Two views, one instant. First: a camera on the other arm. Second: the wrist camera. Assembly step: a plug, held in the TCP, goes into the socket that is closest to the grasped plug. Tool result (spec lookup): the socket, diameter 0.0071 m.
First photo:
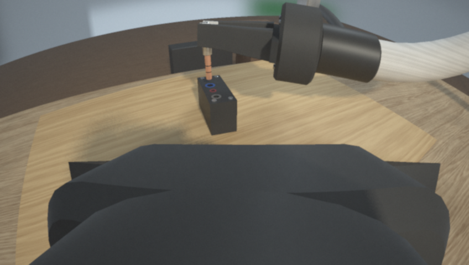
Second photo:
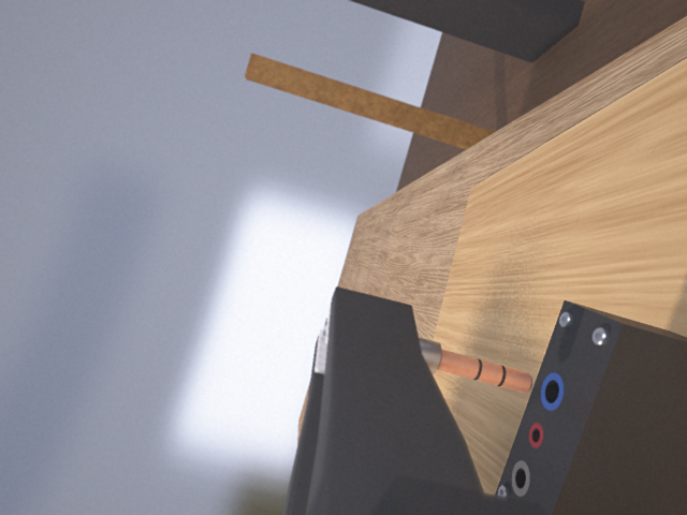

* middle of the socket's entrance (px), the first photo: (210, 85)
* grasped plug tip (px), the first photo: (209, 79)
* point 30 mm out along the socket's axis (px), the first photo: (209, 60)
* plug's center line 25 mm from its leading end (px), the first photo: (207, 58)
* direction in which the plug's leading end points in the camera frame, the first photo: [0.02, 0.80, 0.60]
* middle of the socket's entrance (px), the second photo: (552, 391)
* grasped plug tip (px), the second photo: (528, 383)
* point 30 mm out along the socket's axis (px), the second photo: (460, 366)
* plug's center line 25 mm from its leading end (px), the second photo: (451, 362)
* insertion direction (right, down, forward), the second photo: [0.96, 0.28, 0.09]
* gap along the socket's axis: 0.75 cm
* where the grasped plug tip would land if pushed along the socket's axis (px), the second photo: (551, 389)
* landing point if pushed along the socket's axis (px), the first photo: (209, 85)

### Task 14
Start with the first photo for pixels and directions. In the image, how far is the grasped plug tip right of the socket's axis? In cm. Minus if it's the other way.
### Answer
-0.08

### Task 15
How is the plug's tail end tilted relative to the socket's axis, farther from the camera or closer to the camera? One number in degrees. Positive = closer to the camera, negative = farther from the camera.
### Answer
1

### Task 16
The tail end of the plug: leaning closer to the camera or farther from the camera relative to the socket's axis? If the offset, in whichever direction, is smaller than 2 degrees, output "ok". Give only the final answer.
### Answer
ok

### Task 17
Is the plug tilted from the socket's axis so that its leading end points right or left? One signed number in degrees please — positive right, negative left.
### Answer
2

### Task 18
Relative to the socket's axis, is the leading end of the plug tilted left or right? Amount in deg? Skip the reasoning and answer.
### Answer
2 degrees right
